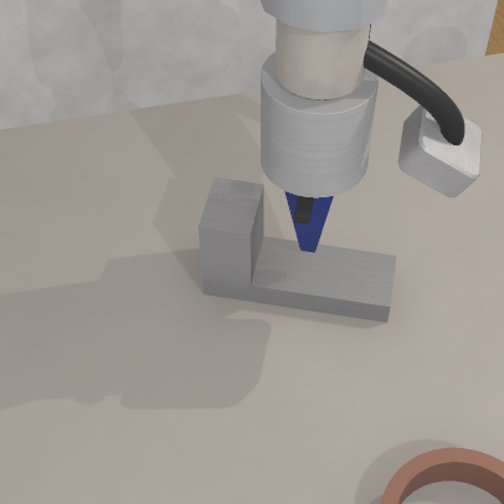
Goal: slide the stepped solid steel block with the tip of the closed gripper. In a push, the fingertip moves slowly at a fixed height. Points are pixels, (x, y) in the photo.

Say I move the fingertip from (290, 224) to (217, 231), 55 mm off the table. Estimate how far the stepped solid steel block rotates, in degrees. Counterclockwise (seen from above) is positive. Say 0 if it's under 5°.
0
